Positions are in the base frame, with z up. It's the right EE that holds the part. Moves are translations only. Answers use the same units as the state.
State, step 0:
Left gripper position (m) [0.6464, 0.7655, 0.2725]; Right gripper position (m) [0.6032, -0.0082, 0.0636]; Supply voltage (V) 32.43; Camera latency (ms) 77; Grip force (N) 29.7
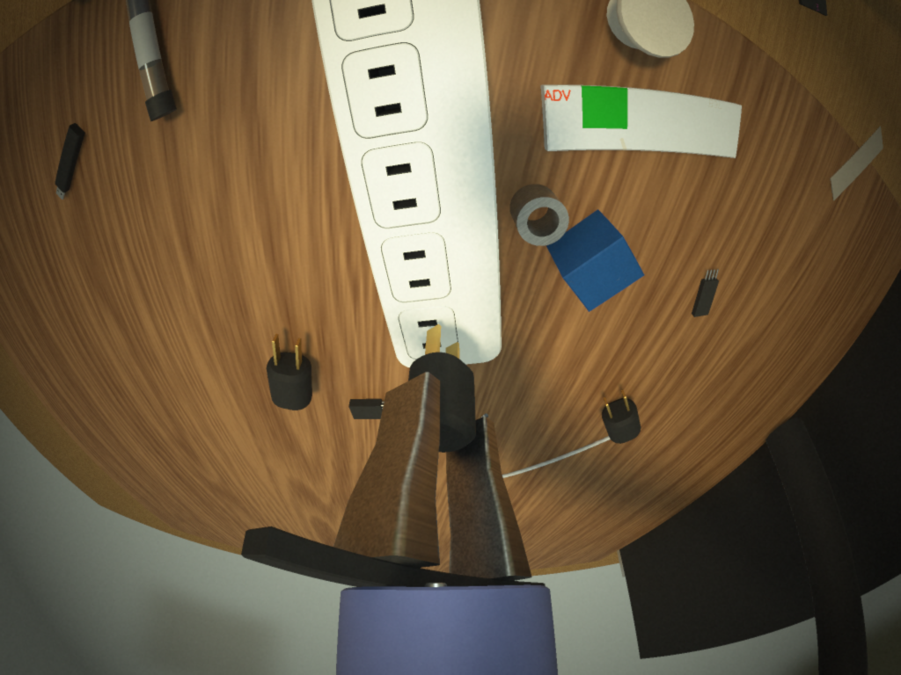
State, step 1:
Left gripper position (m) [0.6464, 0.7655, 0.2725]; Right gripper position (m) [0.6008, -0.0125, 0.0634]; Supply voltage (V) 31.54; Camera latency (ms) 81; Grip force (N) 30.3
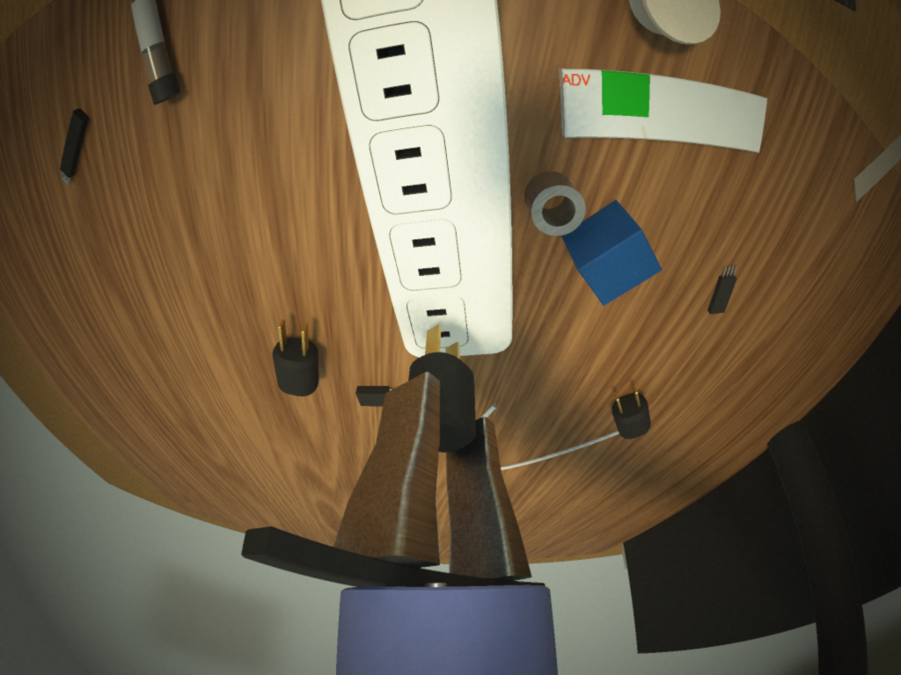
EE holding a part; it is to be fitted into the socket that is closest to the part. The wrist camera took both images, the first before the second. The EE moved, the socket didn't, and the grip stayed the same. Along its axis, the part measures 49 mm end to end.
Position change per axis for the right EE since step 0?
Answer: [-0.0024, -0.0043, -0.0002]

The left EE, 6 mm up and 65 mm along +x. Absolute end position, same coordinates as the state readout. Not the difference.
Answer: [0.7114, 0.7655, 0.2785]

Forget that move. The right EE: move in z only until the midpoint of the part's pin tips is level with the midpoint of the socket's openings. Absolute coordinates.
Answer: [0.6008, -0.0125, 0.0594]
